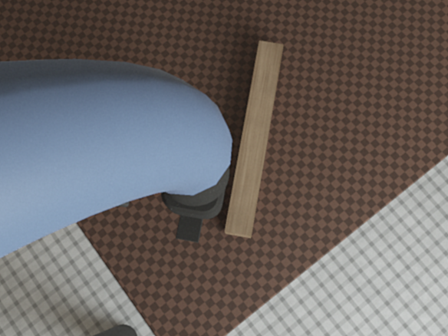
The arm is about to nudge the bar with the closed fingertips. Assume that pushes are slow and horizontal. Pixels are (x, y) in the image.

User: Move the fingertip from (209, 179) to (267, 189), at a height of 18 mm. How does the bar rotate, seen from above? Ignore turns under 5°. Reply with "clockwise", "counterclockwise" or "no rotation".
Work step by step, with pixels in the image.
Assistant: In the image, it goes mostly right.
The center of mass is at (255, 137).
The push's line passes below the center of mass.
Pushing right, below the center of mass, turns it counterclockwise.
Answer: counterclockwise
